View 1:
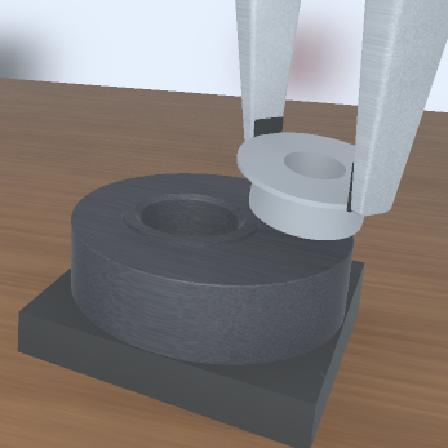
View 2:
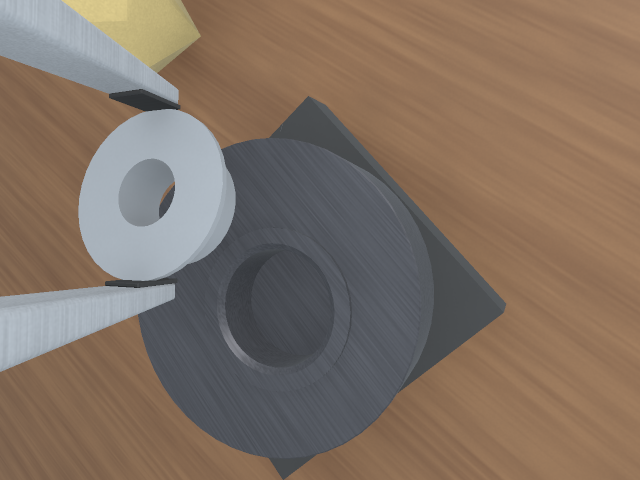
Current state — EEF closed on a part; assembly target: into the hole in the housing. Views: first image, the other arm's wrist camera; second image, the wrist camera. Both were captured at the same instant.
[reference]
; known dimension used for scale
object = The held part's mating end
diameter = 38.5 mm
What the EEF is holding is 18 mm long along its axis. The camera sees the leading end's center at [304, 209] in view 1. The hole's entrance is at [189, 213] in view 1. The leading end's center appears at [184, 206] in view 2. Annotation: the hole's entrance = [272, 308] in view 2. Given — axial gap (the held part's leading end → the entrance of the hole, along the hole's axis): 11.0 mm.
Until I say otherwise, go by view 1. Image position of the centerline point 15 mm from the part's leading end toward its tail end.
[312, 172]
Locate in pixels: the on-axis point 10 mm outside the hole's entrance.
[190, 189]
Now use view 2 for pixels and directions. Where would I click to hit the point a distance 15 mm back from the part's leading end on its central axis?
[153, 194]
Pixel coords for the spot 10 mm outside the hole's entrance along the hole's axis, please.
[257, 313]
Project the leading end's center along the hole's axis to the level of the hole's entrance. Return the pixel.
[204, 209]
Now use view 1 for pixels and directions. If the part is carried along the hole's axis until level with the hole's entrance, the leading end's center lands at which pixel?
[301, 237]
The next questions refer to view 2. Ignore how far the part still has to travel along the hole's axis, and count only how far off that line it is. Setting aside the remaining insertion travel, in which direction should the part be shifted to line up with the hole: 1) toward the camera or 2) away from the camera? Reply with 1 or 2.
1
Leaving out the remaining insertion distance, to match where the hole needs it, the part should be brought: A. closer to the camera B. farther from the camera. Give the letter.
A
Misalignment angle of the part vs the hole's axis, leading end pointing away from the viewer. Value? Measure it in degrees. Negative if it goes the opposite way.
1
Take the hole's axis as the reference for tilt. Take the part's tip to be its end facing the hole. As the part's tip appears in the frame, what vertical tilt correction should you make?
Tip tilted up
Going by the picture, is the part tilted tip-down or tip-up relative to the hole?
tip-down
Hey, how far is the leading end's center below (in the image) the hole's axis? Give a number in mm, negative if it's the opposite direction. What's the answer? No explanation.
-35.0
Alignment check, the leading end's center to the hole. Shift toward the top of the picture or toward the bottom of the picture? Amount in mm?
down, 35.0 mm
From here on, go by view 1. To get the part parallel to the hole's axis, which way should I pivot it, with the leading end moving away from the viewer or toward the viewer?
toward
